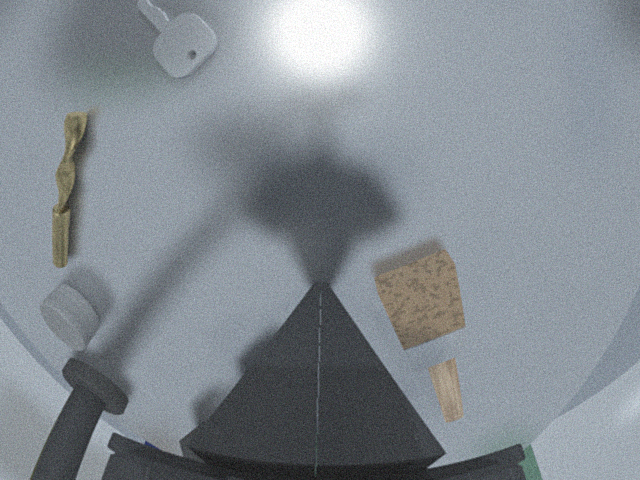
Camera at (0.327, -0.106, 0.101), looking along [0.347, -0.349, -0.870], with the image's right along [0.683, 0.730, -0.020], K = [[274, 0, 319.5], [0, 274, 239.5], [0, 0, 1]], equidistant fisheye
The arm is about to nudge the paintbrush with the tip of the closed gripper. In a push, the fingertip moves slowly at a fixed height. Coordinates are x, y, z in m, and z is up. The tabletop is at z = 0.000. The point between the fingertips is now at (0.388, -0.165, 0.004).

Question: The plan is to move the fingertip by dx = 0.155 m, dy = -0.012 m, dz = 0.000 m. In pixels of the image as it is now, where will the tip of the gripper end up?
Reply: (438, 401)

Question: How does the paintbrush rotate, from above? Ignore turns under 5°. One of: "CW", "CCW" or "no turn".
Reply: no turn
